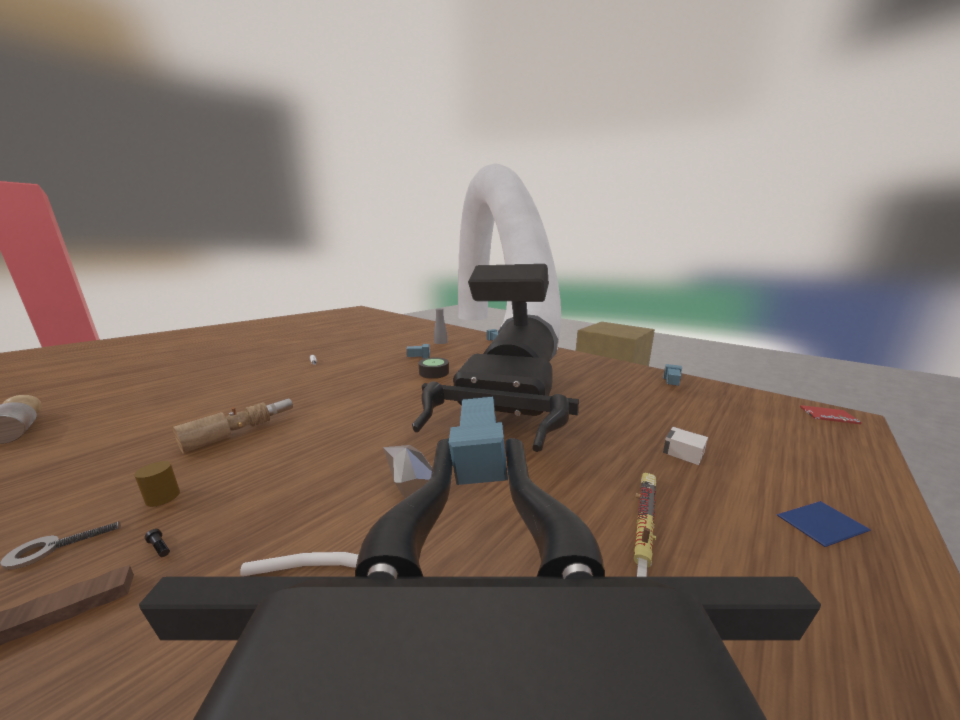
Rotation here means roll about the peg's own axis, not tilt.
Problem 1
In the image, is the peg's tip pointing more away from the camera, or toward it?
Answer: Away
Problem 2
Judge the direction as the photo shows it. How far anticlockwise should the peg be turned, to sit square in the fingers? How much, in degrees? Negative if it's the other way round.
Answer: -7
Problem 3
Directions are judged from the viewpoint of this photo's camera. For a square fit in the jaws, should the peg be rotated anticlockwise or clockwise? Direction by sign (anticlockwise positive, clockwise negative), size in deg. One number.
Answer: -7
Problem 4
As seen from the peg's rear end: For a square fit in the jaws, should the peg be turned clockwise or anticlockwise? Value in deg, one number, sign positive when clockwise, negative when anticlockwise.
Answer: 7
